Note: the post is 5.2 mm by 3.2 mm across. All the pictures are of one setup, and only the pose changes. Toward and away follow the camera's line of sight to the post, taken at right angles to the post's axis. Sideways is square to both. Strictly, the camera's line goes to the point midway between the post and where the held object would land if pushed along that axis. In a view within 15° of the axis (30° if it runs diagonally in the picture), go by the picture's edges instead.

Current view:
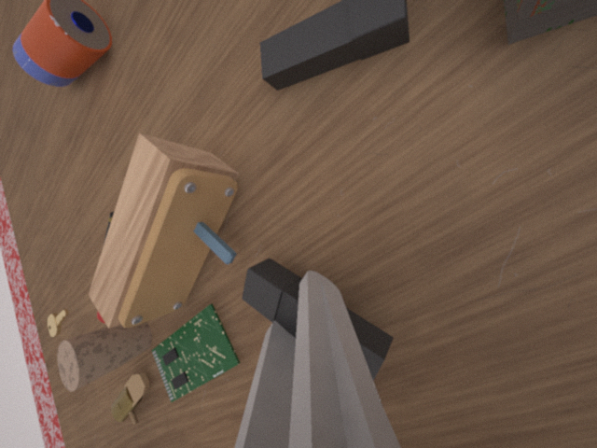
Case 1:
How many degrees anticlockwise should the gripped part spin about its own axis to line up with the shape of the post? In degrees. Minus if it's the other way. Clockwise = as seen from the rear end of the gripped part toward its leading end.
-12
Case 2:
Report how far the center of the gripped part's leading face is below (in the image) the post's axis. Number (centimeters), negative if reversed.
-0.13
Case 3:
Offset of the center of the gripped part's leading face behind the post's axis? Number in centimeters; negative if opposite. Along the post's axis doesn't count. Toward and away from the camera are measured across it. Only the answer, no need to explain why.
+0.21
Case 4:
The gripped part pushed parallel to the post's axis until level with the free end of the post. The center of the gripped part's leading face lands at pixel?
[236, 259]
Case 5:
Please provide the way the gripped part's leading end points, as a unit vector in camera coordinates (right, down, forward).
[-0.81, -0.40, 0.43]

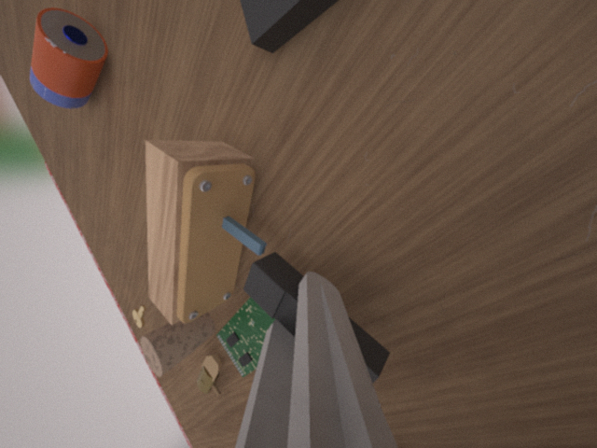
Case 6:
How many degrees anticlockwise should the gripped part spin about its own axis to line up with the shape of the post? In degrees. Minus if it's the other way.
+1
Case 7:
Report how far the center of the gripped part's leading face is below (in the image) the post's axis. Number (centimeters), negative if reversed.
+0.71
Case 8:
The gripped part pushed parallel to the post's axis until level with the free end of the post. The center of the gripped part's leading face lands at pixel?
[254, 266]
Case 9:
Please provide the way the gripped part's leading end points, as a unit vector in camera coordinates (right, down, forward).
[-0.74, -0.55, 0.38]

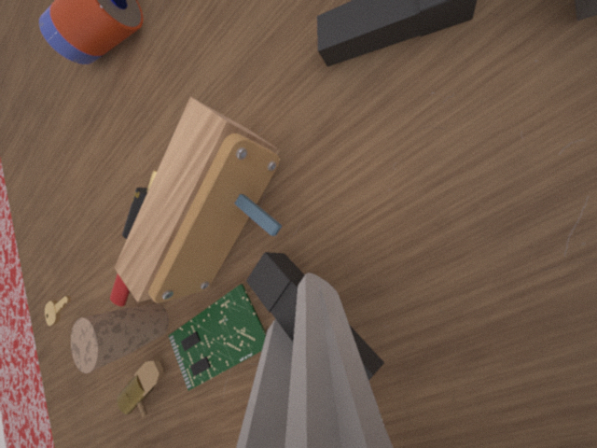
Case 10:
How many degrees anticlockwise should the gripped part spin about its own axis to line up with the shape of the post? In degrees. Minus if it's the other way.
+1
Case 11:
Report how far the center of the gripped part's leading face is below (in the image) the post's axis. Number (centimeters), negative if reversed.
+1.35
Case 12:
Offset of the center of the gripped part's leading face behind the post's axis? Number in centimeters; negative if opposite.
+0.69
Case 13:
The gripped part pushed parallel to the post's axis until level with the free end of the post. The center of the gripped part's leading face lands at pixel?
[260, 261]
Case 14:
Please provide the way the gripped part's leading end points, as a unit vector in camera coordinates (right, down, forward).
[-0.63, -0.56, 0.54]

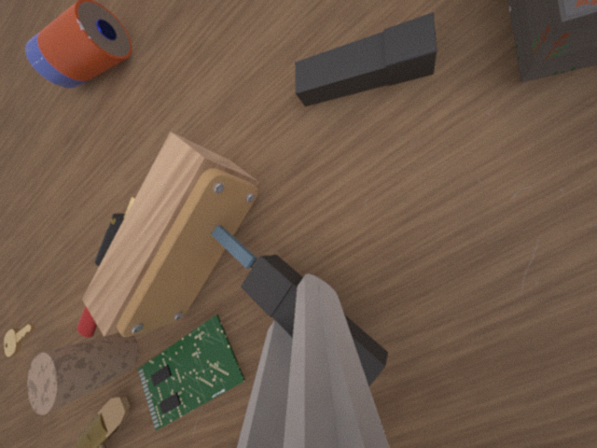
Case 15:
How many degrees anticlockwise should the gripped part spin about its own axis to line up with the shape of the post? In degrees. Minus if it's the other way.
0
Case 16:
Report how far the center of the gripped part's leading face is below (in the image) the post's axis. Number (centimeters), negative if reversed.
0.00
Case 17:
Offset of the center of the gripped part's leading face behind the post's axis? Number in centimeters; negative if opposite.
0.00
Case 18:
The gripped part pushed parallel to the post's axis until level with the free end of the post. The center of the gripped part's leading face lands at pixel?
[253, 264]
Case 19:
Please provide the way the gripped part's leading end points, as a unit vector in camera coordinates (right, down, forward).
[-0.74, -0.55, 0.38]
